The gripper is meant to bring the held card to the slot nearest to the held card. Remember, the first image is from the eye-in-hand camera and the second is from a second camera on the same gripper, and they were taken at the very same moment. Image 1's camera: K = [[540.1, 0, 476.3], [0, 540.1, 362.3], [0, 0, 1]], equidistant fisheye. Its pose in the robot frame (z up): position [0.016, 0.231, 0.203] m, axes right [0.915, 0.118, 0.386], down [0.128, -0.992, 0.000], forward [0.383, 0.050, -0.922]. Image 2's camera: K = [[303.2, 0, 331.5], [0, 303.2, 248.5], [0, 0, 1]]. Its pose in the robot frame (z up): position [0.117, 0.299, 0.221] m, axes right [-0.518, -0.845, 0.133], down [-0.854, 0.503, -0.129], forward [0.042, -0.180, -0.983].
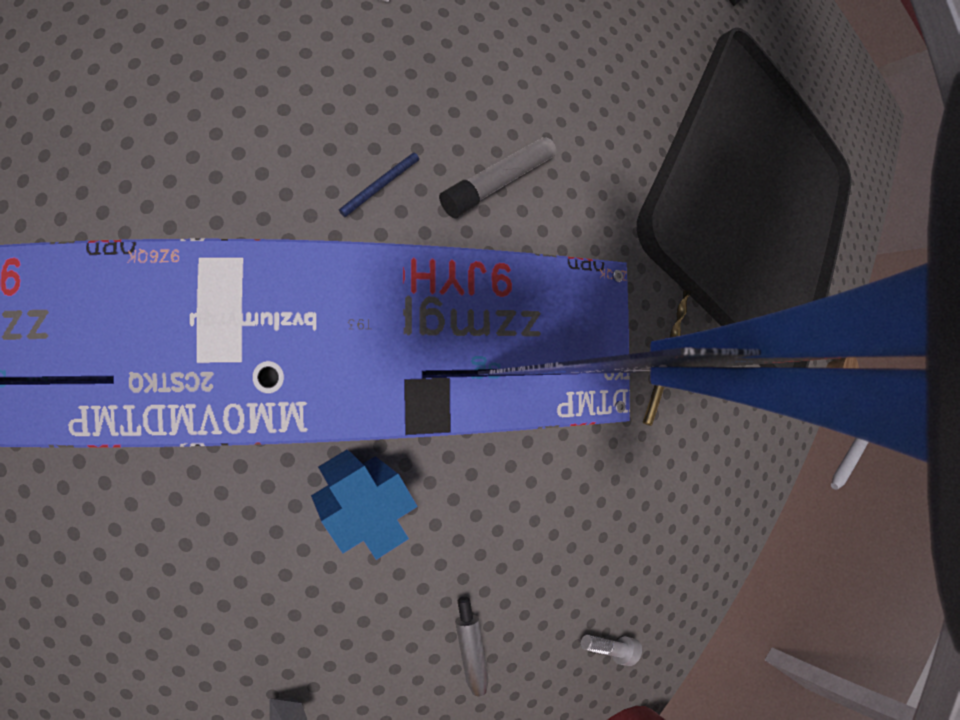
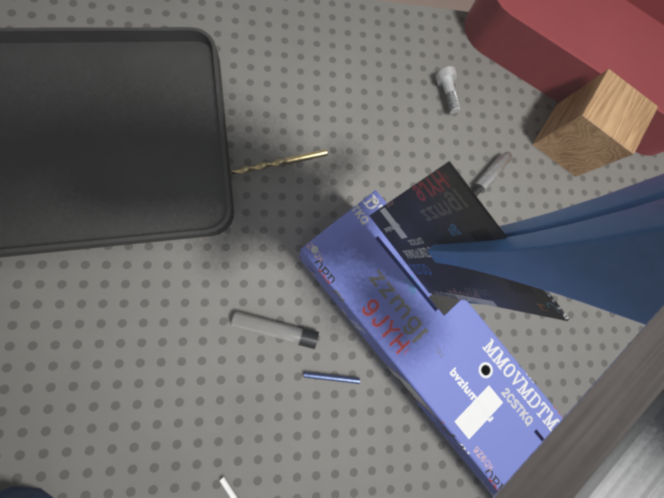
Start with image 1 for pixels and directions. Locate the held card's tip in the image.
(560, 372)

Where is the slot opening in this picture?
(506, 372)

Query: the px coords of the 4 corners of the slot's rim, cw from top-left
(421, 370), (579, 367), (579, 374), (421, 378)

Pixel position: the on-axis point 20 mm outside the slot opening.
(537, 373)

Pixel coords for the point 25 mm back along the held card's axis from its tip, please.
(605, 368)

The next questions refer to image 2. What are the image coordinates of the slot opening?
(406, 273)

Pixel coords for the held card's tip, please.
(399, 254)

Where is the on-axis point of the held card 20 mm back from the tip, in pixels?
(413, 252)

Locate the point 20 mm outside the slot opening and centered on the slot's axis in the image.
(420, 271)

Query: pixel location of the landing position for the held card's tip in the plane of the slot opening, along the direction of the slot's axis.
(392, 256)

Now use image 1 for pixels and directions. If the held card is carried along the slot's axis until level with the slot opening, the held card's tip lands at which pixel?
(542, 371)

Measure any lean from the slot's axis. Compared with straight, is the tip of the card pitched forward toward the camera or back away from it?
The tip is pitched back away from the camera.

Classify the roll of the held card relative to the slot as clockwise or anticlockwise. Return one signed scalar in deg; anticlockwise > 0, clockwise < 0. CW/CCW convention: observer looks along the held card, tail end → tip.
-1

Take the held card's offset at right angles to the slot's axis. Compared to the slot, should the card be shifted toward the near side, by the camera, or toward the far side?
Toward the near side, 12.9 mm.

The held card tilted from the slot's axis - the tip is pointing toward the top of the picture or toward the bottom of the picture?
down

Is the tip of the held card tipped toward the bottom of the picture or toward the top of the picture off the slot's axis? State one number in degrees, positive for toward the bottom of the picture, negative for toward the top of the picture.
3

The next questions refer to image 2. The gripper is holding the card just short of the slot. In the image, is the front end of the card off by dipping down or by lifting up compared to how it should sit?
up

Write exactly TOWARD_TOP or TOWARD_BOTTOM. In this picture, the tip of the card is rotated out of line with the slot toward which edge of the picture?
TOWARD_TOP
